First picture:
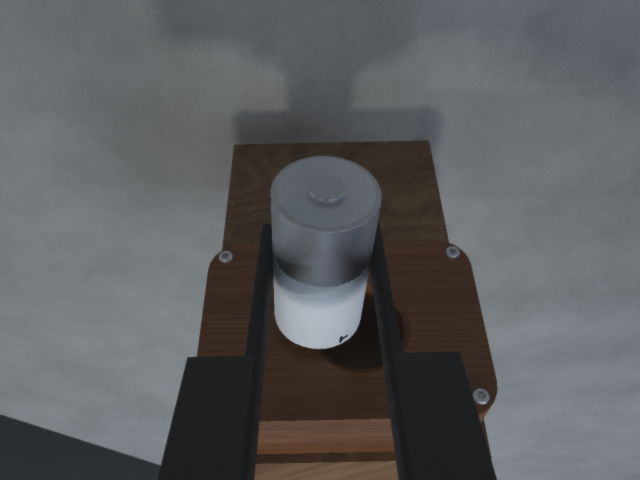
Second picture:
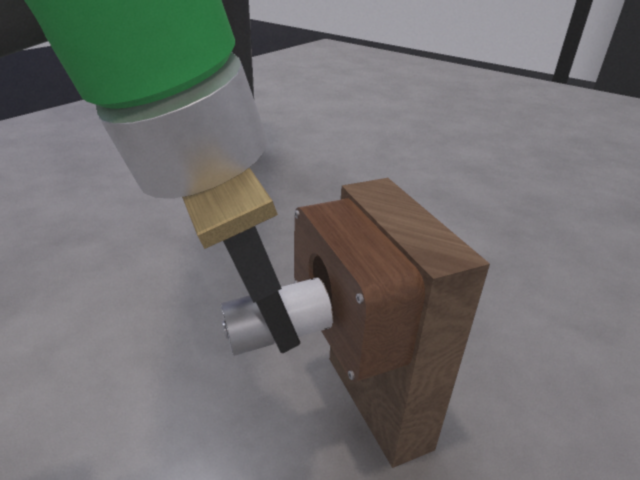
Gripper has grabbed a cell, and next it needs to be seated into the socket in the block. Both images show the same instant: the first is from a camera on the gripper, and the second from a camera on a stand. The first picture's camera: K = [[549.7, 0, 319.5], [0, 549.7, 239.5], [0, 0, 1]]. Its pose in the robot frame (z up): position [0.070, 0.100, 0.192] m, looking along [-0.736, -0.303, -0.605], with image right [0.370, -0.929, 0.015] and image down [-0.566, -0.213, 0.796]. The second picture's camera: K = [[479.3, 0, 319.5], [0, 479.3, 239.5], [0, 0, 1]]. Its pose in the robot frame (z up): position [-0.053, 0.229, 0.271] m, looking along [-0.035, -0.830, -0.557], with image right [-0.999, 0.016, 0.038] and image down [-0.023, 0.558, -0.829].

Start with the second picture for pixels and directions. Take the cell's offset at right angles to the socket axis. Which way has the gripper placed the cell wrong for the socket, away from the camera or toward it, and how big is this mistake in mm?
Toward the camera, 7.1 mm.
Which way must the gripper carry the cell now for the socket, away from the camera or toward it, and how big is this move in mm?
Away from the camera, 7.1 mm.
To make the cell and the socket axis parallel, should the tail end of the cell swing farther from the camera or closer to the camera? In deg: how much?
5° closer
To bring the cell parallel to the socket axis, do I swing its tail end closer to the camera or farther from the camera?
Closer
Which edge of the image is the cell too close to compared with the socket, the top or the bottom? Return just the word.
bottom
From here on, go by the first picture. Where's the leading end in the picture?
(317, 311)
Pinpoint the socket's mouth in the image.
(359, 325)
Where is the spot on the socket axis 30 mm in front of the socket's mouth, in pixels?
(365, 269)
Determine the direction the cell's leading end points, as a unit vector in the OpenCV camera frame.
[-0.04, 0.66, 0.75]
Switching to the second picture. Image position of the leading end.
(324, 302)
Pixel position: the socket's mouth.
(319, 281)
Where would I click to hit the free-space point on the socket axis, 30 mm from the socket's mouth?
(264, 294)
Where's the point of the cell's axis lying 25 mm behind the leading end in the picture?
(276, 315)
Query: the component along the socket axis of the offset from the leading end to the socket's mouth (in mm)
2.8
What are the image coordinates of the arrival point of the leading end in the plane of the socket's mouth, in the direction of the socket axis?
(329, 301)
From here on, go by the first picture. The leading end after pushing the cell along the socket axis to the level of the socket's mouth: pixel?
(317, 316)
